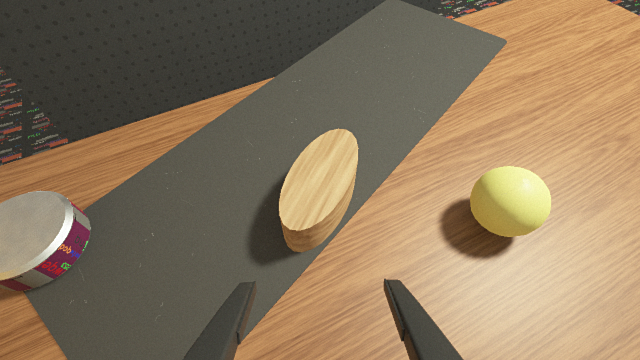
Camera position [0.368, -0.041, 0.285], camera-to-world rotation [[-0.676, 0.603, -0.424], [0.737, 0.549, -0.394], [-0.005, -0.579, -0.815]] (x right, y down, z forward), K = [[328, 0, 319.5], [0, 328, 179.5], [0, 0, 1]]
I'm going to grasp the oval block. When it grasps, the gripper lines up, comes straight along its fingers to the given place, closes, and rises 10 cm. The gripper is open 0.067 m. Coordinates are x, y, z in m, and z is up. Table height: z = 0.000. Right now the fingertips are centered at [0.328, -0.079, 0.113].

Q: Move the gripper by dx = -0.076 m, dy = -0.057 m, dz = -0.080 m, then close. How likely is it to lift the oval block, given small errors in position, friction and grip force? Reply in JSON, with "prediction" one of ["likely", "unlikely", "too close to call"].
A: {"prediction": "unlikely"}

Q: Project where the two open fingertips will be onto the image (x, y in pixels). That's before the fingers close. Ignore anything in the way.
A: [293, 207] and [368, 206]

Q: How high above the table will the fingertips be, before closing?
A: 0.033 m
